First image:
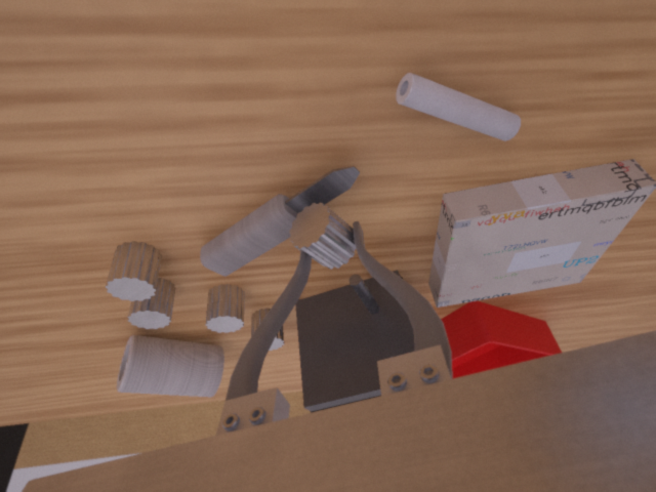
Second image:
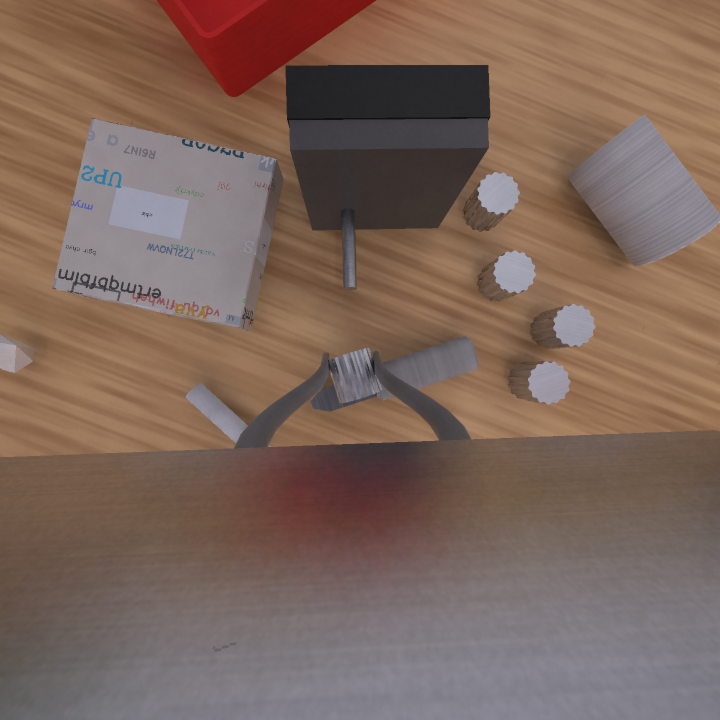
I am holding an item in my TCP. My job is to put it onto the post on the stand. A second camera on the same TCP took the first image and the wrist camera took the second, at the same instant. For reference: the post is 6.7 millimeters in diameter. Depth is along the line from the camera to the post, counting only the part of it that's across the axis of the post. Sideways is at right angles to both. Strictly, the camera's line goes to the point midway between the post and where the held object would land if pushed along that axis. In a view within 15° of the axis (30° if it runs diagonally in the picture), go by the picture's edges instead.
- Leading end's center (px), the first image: [338, 247]
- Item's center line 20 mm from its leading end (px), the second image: [360, 393]
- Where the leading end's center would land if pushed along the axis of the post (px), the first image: [359, 279]
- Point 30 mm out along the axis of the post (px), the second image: [352, 349]
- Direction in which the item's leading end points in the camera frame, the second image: [-0.30, -0.95, 0.01]
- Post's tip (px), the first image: [355, 279]
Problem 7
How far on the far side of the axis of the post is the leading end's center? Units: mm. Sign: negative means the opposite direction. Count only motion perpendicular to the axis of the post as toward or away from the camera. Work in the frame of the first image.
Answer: -1
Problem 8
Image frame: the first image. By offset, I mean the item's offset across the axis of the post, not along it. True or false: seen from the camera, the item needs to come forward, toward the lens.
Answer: False
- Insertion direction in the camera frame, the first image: [0.36, 0.53, 0.77]
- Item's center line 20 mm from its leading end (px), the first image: [310, 226]
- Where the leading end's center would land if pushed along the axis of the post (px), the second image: [345, 288]
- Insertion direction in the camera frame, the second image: [-0.03, -1.00, 0.02]
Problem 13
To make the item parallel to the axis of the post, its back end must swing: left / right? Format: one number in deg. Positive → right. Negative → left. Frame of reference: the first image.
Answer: 15
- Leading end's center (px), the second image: [347, 354]
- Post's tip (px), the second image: [350, 288]
